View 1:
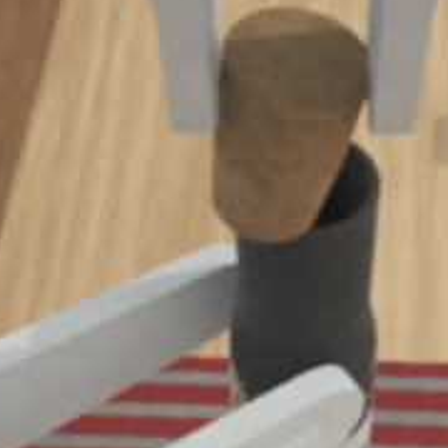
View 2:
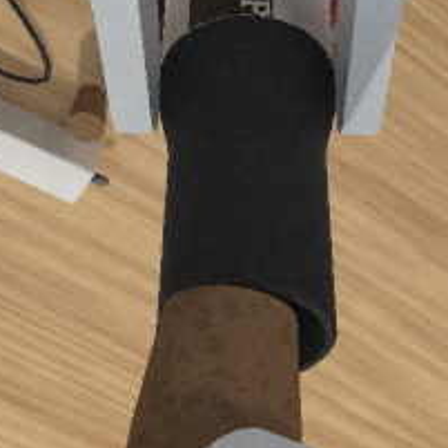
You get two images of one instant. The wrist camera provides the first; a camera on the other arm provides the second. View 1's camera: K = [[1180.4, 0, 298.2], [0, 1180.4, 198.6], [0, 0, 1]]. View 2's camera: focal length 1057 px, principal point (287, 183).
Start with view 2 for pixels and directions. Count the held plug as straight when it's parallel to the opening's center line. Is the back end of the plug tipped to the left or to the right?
left
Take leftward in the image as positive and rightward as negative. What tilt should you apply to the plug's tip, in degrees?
5°
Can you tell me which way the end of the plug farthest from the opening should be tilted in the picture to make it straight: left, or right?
Right
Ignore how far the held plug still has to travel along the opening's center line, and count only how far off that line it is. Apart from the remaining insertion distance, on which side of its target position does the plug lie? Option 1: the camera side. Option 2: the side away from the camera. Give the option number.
1
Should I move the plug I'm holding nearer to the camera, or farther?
I should move it farther.
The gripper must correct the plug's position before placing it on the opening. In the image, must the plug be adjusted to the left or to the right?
To the right
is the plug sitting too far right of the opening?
no
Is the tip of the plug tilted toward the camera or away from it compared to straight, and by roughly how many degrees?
Toward the camera, 8°
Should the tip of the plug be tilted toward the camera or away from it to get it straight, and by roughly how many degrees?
Away from the camera, 8°
